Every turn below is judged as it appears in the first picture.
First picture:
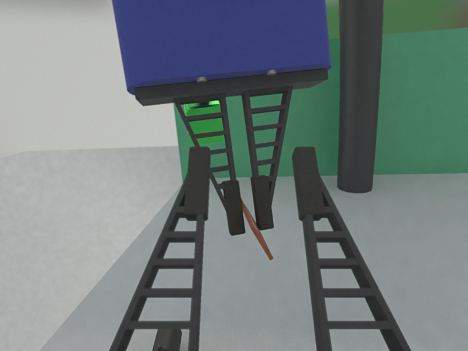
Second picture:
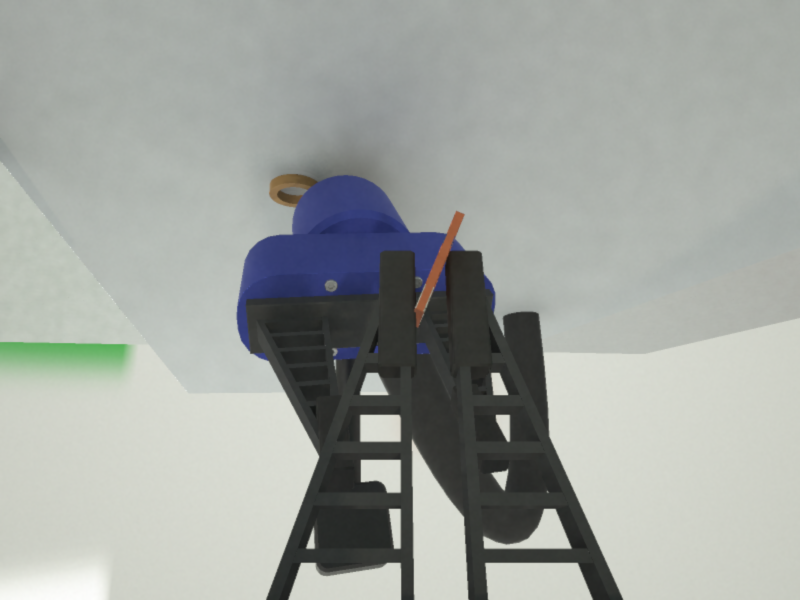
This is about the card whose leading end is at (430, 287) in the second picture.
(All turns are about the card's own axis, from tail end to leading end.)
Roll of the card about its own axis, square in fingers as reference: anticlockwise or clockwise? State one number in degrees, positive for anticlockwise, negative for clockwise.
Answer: 23
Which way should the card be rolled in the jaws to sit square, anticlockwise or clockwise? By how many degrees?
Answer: 23 degrees clockwise
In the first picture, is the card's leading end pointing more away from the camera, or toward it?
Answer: Toward
